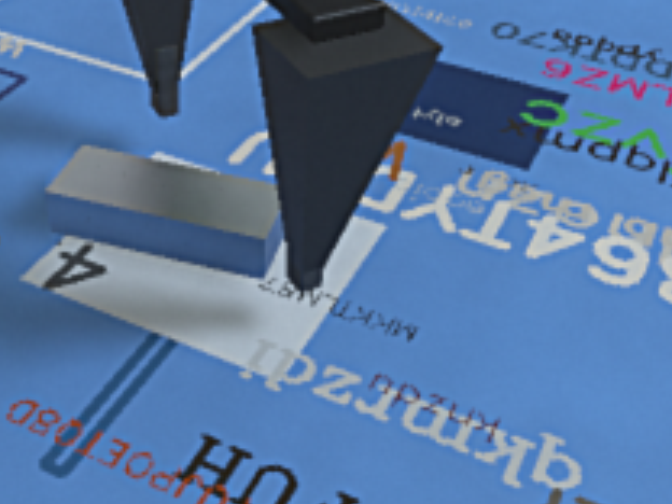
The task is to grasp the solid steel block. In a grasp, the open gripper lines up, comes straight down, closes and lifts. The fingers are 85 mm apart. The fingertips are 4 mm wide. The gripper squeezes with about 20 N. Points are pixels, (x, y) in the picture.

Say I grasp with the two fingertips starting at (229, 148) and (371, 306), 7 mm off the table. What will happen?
It slips out as the fingers close.
